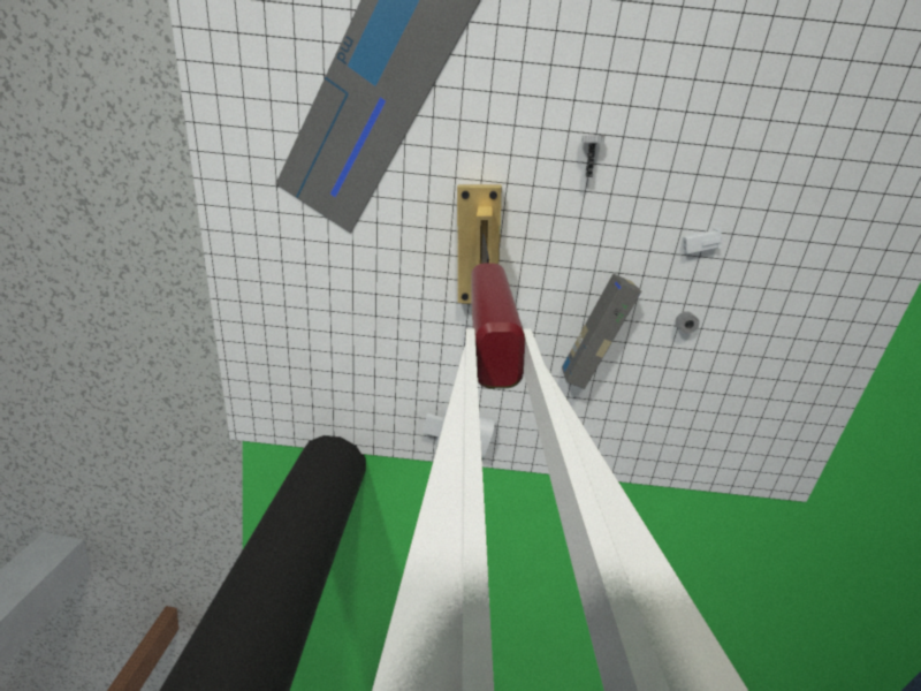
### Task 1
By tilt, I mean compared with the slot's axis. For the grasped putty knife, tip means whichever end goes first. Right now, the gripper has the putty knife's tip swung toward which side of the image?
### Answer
Left

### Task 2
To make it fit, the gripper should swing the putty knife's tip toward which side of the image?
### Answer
Right

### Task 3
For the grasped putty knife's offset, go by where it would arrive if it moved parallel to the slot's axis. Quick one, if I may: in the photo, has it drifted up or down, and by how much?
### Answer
Down, 2 mm

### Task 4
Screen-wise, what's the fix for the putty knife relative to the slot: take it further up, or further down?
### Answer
Take it further up on the screen.
